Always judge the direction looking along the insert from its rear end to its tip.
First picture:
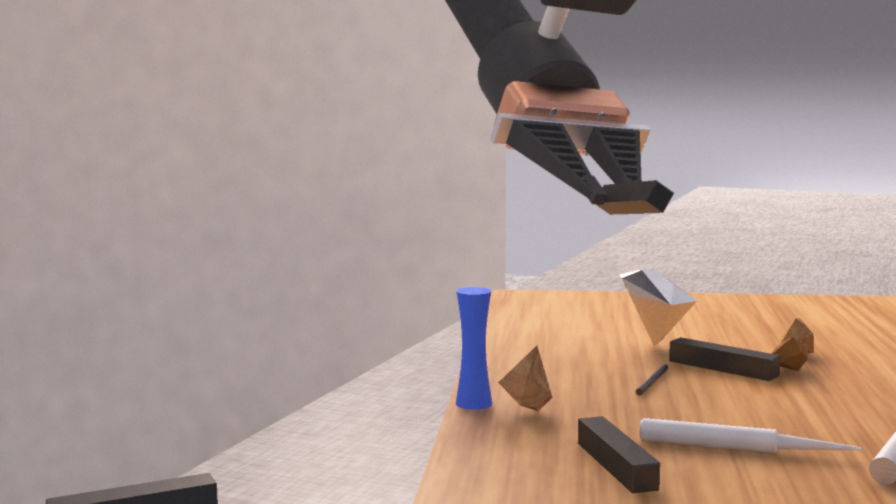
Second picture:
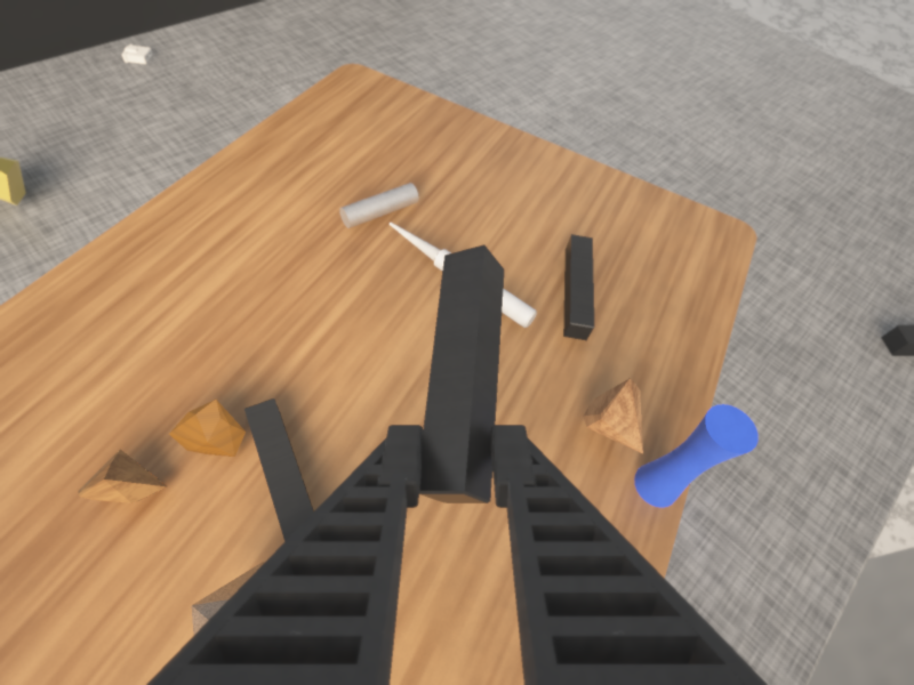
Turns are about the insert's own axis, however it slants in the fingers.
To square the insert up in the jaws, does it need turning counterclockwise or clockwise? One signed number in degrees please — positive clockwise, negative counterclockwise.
+30
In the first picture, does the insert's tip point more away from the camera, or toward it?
toward
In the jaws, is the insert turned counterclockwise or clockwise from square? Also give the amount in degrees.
counterclockwise, 30°
